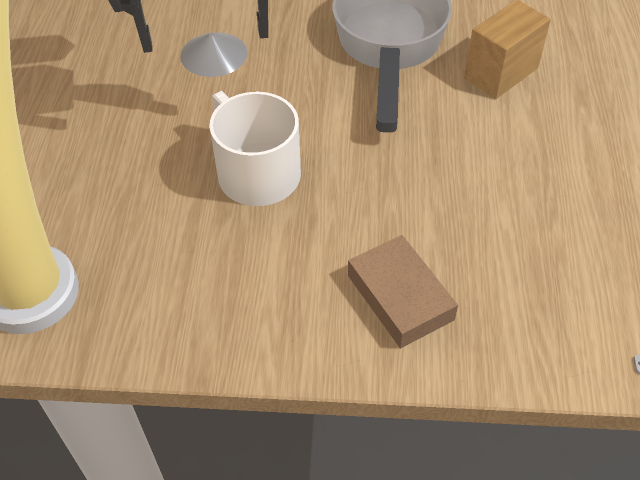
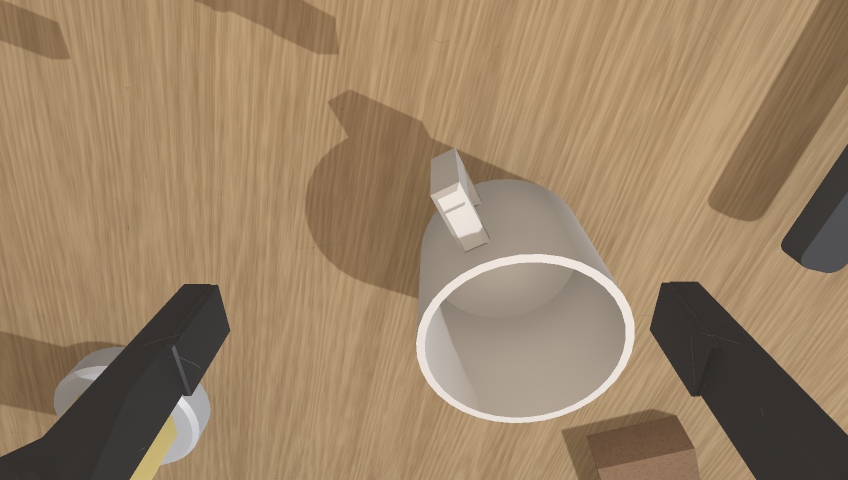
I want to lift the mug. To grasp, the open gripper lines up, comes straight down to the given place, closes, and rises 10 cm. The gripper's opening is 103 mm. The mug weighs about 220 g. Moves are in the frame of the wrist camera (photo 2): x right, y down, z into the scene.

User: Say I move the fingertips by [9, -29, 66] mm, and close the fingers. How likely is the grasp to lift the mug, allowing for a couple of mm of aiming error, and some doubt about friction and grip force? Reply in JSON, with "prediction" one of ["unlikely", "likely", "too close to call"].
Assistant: {"prediction": "too close to call"}
